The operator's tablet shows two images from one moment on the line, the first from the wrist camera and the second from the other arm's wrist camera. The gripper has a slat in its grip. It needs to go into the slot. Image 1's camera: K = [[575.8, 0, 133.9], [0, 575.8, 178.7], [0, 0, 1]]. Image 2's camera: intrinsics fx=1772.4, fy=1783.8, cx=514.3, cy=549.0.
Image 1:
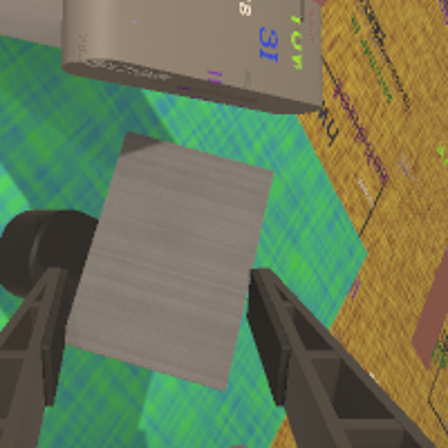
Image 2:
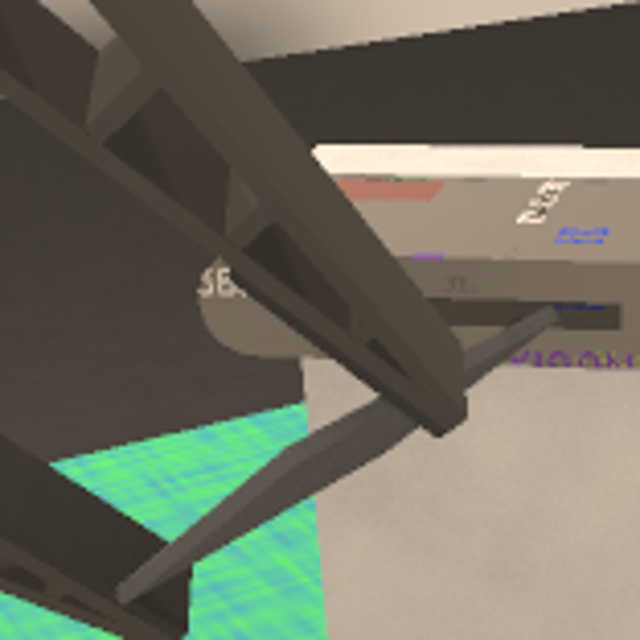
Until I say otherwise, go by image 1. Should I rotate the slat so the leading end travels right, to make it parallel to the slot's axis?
no
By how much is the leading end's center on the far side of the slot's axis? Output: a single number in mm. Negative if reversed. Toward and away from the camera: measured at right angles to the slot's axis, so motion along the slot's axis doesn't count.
4
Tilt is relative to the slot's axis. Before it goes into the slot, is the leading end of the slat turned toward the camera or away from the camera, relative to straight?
away
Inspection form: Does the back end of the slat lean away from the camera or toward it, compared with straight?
The back end leans 16° toward the camera.
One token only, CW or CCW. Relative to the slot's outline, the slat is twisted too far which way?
CCW
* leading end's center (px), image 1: (199, 151)
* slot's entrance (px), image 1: (212, 92)
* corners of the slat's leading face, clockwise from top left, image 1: (126, 130), (274, 170), (271, 173), (126, 133)
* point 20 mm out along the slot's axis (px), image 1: (212, 163)
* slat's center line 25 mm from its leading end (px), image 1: (177, 233)
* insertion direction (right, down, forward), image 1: [0.00, -1.00, 0.07]
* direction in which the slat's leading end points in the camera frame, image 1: [0.27, -0.91, 0.30]
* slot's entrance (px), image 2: (481, 312)
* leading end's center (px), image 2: (464, 382)
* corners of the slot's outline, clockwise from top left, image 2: (344, 295), (621, 303), (621, 331), (346, 321)
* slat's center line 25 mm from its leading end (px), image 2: (367, 436)
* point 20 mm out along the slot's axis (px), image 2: (452, 355)
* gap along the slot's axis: 16 mm
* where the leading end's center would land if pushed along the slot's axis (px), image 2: (486, 346)
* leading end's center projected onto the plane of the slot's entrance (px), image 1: (199, 96)
